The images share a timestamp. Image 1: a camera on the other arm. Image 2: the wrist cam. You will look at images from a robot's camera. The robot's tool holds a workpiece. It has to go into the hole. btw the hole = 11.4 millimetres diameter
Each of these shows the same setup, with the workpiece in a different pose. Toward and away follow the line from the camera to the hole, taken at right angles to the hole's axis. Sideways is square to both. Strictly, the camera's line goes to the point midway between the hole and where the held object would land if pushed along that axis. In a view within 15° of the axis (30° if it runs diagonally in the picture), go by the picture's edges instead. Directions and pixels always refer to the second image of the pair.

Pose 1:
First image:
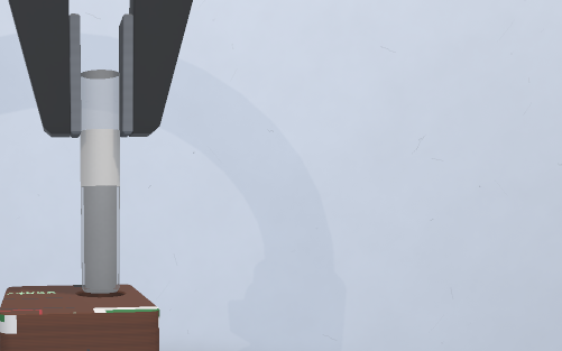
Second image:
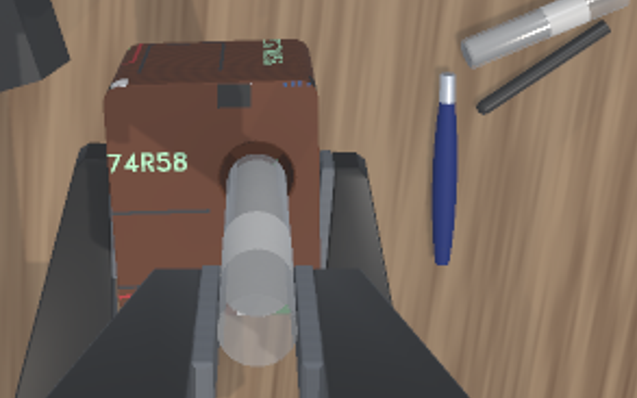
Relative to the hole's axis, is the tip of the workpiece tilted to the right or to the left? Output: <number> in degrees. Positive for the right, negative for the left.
0

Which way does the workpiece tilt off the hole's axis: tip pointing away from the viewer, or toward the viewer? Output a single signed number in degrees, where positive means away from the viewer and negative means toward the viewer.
0

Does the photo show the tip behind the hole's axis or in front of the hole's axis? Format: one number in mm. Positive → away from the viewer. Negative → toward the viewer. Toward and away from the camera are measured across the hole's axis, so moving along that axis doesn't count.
0

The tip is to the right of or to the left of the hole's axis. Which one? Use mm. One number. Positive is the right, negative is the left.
0

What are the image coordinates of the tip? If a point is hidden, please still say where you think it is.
(256, 179)

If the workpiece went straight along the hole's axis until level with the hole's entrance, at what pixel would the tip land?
(256, 178)

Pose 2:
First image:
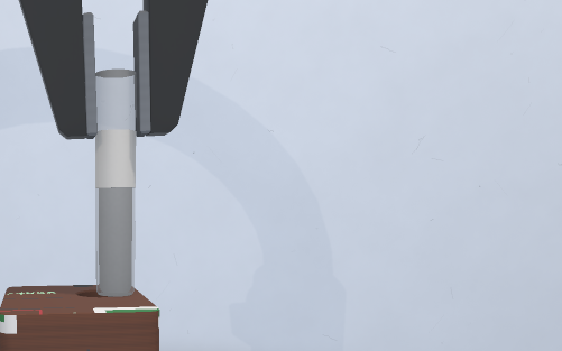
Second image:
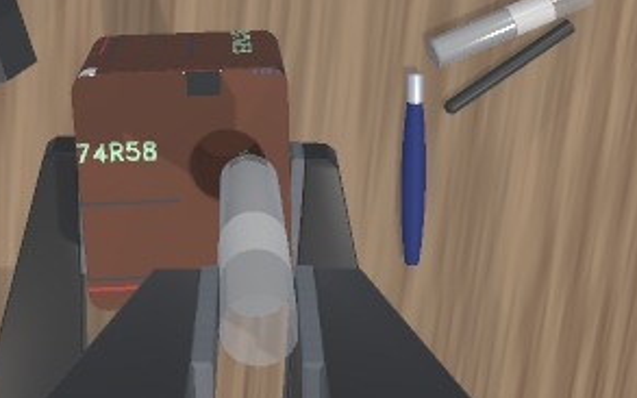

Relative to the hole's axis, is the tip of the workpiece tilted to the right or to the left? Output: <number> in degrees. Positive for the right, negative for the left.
0

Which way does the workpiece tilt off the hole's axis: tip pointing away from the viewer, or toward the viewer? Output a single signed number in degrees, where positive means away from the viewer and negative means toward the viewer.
-1

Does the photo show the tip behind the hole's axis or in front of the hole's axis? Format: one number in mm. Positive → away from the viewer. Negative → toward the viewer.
+2

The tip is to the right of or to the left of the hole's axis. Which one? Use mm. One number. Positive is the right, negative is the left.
+3

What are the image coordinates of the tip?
(248, 180)

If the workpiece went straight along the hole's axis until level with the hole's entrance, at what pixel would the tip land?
(248, 179)

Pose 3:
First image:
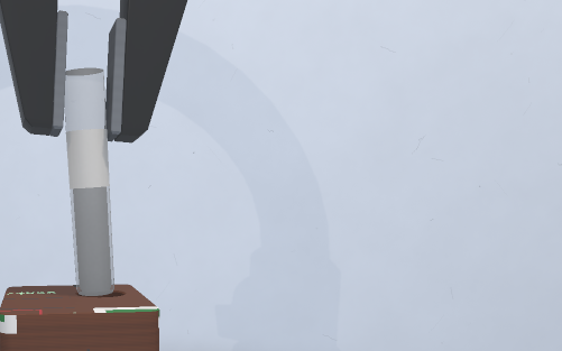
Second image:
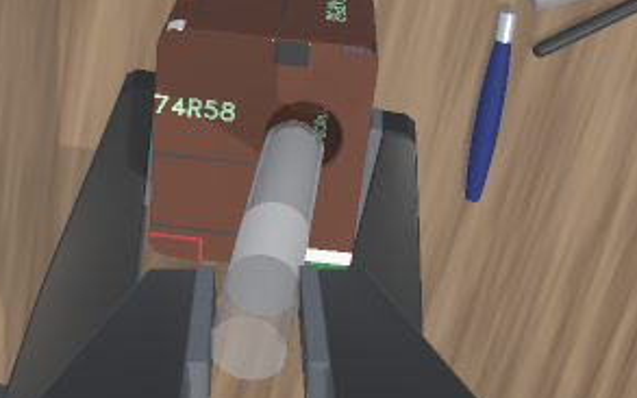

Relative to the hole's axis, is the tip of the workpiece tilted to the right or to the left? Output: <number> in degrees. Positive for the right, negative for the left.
+3

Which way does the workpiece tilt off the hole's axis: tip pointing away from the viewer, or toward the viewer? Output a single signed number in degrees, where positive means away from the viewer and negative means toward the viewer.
-3

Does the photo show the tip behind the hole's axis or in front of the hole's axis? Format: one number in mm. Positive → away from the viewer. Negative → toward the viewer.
+1

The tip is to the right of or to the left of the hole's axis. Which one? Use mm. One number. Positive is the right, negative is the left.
-1

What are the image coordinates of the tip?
(294, 144)

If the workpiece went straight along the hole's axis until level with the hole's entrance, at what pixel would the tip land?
(294, 143)

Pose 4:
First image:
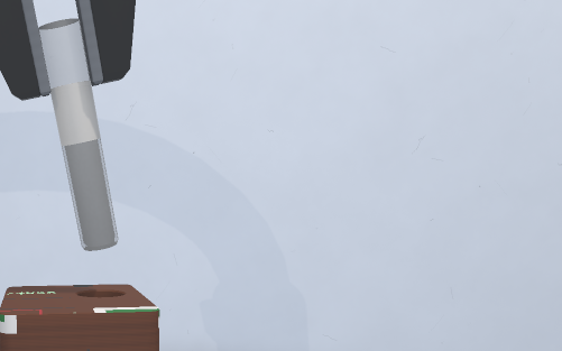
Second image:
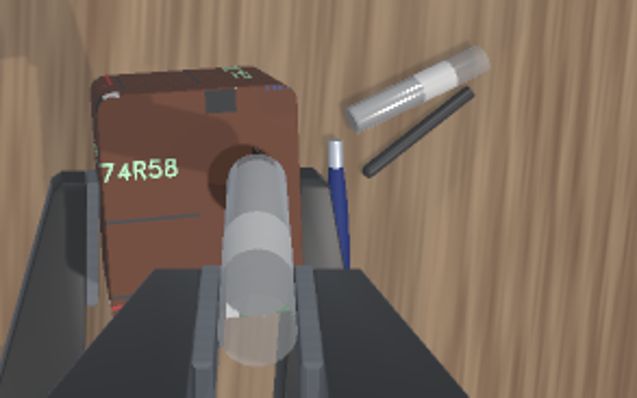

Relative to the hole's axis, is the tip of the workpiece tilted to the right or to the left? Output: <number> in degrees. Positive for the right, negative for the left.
+11

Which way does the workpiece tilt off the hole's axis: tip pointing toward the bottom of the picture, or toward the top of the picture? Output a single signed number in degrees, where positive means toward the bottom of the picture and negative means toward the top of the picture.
-8

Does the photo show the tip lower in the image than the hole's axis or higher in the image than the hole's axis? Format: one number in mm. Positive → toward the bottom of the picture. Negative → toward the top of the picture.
-2

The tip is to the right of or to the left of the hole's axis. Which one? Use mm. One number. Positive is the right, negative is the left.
0

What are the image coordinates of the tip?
(256, 179)

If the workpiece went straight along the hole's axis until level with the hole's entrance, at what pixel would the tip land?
(244, 165)

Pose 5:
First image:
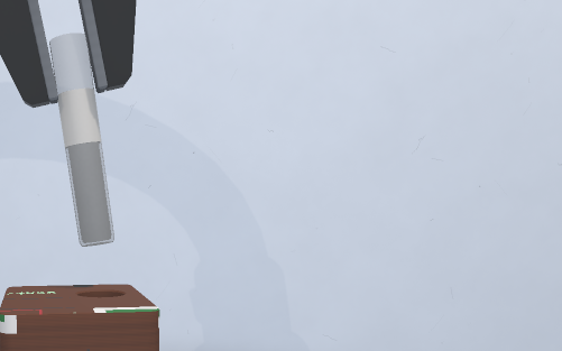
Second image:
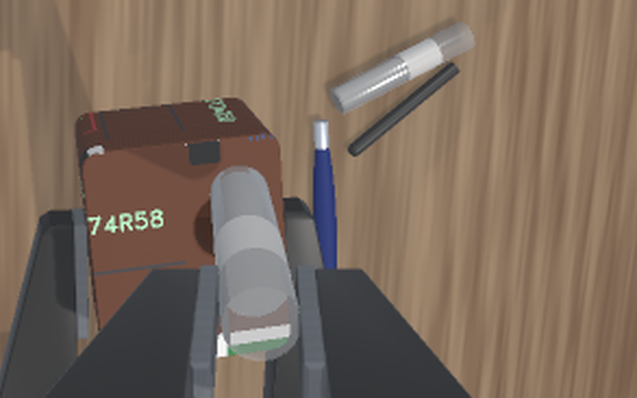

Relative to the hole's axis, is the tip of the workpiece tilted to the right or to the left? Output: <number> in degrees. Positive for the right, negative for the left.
+7

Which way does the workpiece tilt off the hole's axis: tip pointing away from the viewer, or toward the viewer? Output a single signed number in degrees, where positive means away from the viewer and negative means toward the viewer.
+4

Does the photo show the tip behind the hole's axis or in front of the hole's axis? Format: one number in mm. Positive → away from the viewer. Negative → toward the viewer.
-9

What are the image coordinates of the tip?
(239, 191)

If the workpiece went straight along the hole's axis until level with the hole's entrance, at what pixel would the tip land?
(226, 171)

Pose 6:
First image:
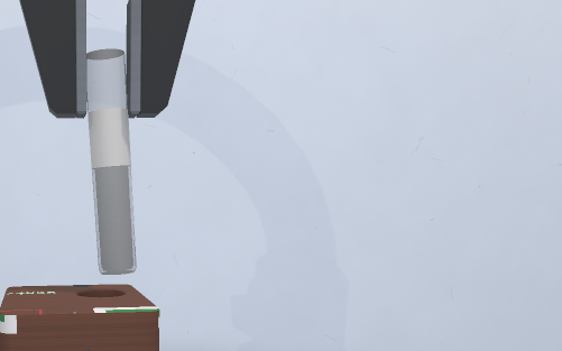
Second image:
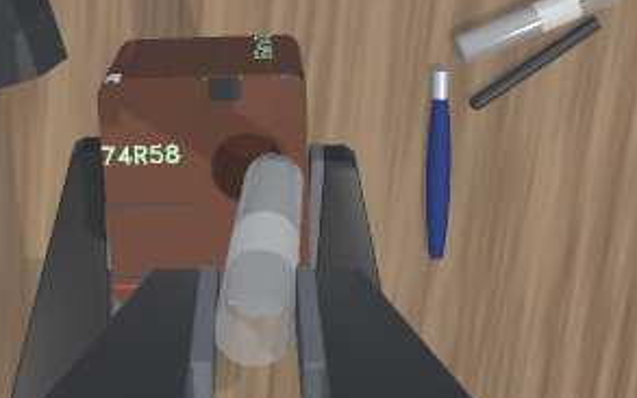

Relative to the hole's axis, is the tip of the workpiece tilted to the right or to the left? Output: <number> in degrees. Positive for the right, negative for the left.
+4

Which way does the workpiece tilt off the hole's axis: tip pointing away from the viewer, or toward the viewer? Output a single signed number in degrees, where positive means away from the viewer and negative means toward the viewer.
0

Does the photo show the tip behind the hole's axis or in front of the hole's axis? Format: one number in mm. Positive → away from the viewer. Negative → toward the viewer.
0

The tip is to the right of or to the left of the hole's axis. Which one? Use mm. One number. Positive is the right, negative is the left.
+4

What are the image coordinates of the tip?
(274, 179)

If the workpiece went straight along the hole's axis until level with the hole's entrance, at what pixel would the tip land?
(273, 168)
